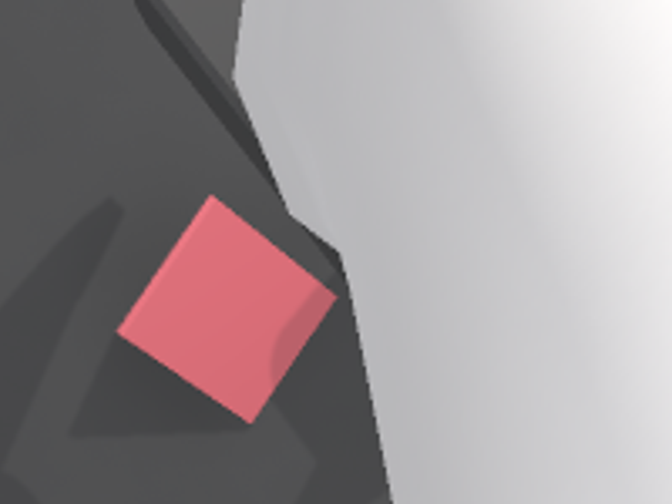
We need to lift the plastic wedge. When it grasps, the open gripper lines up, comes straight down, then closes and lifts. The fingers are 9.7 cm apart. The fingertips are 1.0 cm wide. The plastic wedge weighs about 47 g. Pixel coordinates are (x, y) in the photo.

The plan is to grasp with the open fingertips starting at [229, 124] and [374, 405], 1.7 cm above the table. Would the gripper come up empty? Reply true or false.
true
